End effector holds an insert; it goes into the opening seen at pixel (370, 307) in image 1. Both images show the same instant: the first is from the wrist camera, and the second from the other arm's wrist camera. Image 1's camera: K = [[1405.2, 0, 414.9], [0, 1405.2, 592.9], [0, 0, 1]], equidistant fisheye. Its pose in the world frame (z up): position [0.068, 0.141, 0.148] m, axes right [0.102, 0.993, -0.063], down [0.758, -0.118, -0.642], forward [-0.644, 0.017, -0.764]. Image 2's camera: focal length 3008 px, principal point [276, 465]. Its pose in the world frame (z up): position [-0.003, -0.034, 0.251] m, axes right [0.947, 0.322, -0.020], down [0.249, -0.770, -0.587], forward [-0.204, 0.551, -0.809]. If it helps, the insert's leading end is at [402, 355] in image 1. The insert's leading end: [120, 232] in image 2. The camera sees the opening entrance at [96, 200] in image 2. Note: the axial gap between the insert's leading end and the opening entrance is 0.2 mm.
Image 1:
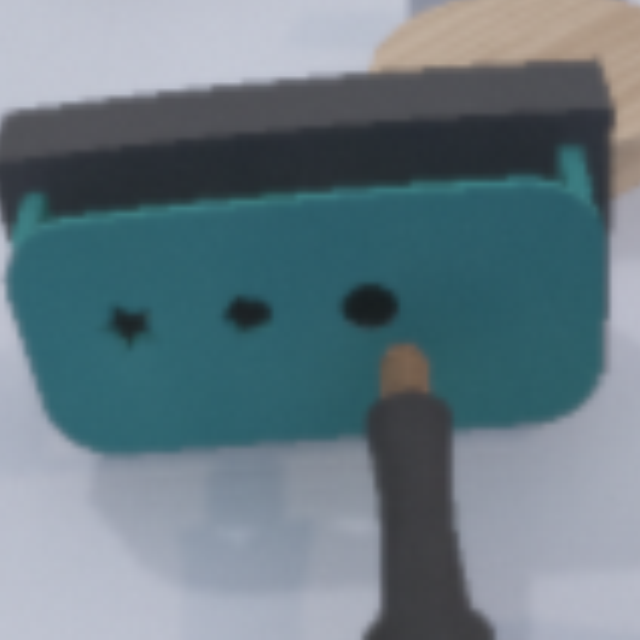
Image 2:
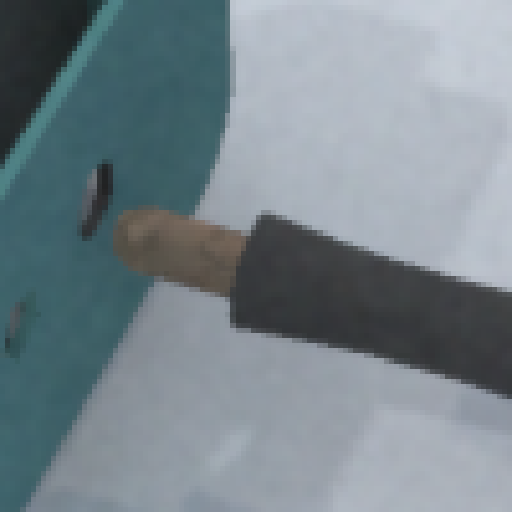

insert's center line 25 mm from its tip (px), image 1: [413, 479]
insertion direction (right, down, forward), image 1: [-0.03, -0.76, 0.64]
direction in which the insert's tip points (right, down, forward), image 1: [-0.06, -0.76, 0.64]
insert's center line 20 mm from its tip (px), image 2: [305, 285]
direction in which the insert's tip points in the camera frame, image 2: [-0.93, -0.28, 0.22]
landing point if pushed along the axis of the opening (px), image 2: [118, 232]
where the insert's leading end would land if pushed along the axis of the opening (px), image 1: [402, 354]
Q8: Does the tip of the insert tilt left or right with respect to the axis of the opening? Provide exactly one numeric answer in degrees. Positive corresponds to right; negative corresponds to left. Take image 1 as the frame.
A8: -2
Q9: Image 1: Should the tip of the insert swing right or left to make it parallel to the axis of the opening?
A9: right
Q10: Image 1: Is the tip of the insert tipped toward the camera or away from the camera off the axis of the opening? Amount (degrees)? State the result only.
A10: 0°
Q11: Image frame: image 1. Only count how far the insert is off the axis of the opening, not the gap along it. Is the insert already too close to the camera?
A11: No
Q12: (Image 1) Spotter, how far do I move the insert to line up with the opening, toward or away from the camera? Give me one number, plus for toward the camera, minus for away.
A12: +8.8 mm
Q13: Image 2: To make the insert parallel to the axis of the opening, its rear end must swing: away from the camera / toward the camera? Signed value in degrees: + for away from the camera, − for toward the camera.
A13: -1
